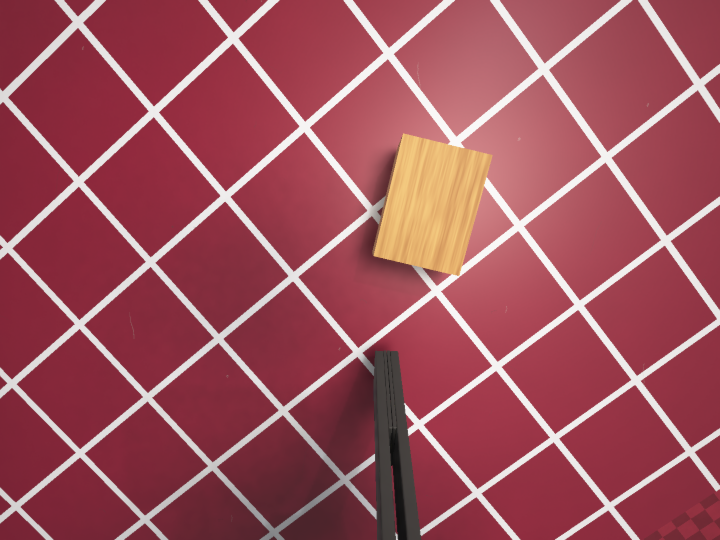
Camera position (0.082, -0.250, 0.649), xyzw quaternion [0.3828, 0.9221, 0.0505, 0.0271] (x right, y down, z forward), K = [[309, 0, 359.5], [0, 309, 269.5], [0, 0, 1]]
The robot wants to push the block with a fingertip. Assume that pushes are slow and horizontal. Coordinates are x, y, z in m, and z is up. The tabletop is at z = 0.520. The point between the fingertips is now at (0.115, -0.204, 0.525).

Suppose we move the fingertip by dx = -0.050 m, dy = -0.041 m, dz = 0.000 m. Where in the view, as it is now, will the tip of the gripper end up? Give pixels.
(402, 211)

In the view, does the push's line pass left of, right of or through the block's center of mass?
Left of it

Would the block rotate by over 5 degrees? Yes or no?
Yes

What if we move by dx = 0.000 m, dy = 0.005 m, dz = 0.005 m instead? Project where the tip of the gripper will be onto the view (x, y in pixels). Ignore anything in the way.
(395, 384)

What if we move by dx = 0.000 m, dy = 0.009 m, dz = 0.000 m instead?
(399, 382)
